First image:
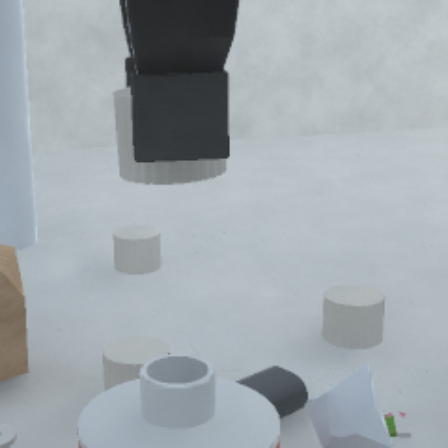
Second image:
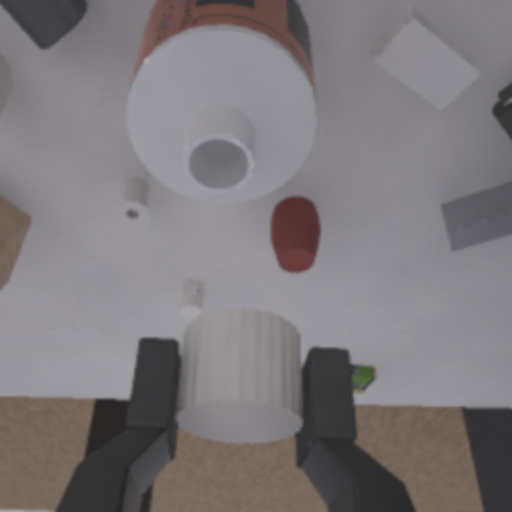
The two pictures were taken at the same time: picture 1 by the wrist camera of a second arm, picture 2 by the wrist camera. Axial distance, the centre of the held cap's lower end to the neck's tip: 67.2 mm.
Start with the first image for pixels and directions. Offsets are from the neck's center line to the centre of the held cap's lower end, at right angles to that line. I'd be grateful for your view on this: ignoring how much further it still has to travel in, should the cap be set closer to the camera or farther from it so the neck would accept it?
farther

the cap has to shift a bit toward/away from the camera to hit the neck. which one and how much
away, 9.5 mm

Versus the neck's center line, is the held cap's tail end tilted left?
yes

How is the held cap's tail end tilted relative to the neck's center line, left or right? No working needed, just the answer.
left
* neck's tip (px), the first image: (177, 369)
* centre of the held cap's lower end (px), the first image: (173, 171)
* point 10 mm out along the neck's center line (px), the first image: (176, 340)
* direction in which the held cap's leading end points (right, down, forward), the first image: [0.07, 0.95, 0.30]
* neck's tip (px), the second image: (218, 165)
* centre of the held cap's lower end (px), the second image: (241, 339)
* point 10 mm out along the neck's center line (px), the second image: (216, 186)
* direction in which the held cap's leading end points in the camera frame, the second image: [0.06, -0.88, 0.47]
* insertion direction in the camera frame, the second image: [0.05, -0.87, 0.50]
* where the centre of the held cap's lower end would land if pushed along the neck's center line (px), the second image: (246, 168)
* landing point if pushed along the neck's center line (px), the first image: (178, 383)
